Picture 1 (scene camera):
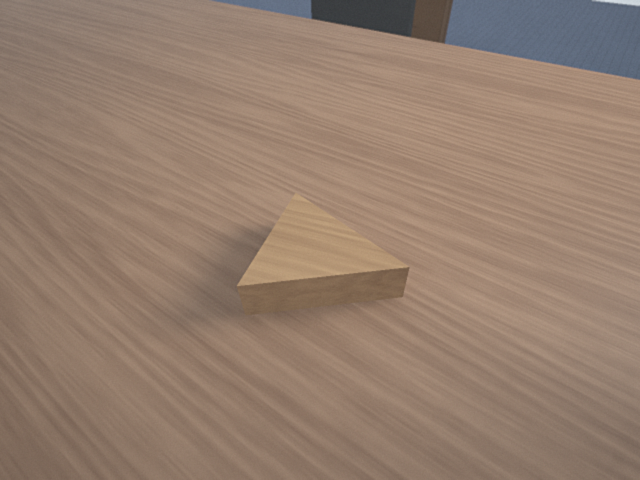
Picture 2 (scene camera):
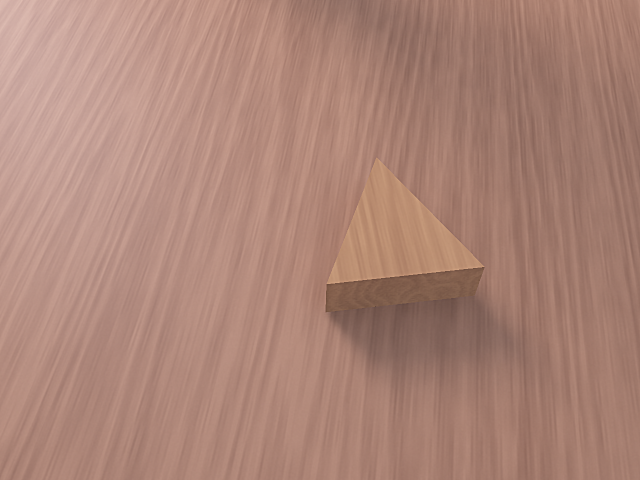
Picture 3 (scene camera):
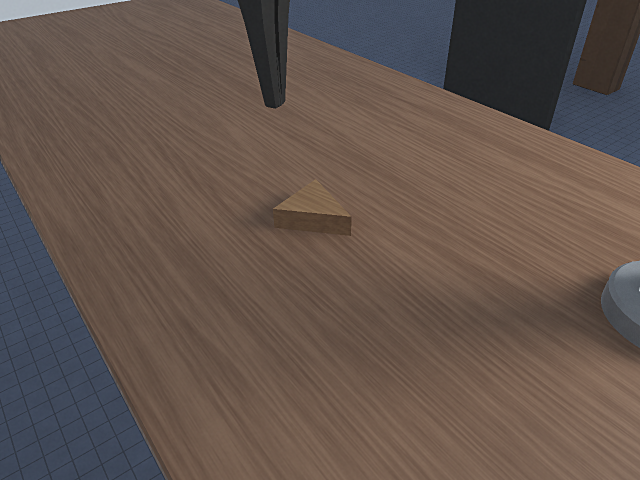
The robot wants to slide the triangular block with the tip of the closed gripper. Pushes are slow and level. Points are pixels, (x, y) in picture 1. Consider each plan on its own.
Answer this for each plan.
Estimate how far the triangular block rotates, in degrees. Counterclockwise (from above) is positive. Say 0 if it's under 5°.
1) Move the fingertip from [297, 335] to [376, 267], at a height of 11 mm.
25
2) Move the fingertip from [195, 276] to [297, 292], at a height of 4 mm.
24
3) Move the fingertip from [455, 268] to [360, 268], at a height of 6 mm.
-19
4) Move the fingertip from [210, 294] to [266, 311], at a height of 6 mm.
18
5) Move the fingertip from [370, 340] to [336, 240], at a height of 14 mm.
42
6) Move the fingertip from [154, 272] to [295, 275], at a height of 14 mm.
21
